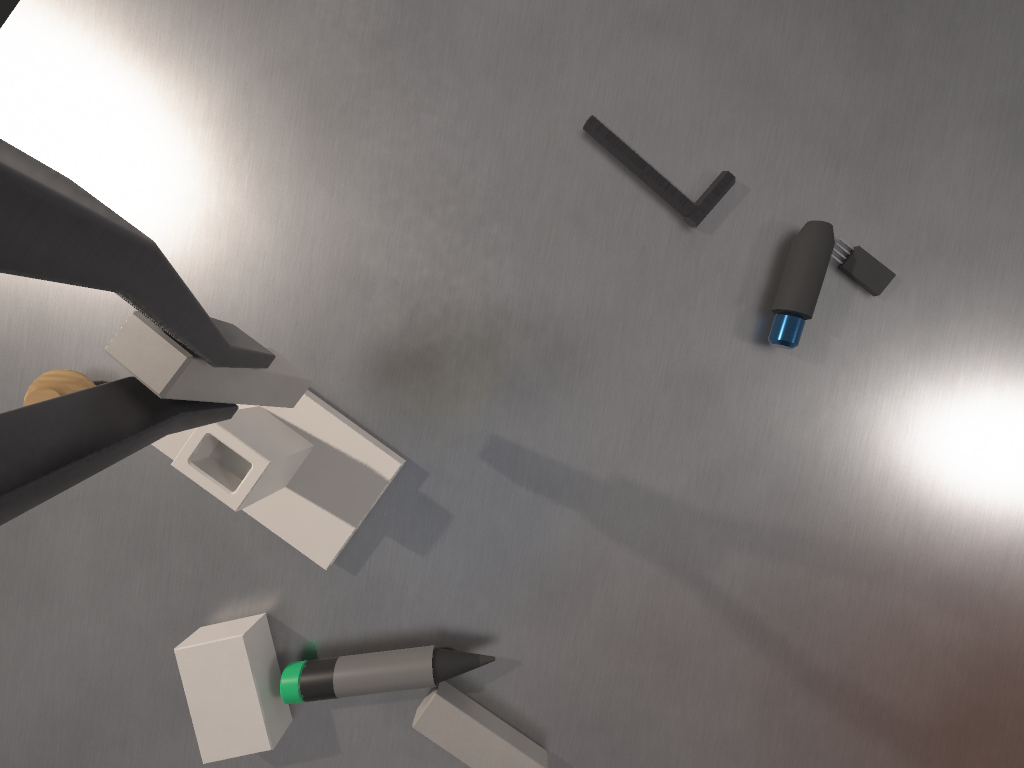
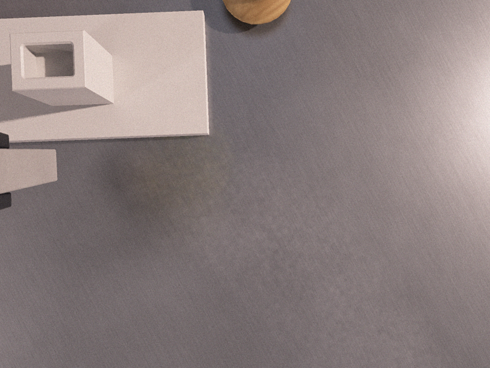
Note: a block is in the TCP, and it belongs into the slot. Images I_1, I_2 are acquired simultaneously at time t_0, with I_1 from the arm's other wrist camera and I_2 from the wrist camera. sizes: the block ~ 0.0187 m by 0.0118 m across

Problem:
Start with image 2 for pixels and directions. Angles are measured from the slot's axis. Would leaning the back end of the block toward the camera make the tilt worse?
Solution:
Yes
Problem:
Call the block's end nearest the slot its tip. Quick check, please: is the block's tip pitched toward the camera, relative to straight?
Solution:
No
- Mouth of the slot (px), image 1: (220, 463)
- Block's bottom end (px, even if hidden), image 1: (283, 378)
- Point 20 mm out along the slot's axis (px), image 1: (183, 475)
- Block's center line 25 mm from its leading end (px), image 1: (239, 370)
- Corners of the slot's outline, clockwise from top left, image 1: (208, 433), (252, 465), (232, 493), (188, 462)
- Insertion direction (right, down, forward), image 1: [0.02, -0.04, 1.00]
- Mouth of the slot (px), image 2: (47, 60)
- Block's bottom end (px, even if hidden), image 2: (31, 165)
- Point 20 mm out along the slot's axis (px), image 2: (23, 45)
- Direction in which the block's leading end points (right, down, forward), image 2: [-0.11, -0.07, 0.99]
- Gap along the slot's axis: 8.4 mm
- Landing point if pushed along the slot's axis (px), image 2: (41, 166)
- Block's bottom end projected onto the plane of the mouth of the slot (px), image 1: (294, 377)
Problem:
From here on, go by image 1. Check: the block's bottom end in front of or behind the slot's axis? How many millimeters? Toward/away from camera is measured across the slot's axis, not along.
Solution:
33.3 mm in front
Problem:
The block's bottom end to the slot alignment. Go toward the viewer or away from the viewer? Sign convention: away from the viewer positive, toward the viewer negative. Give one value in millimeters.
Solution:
+33.3
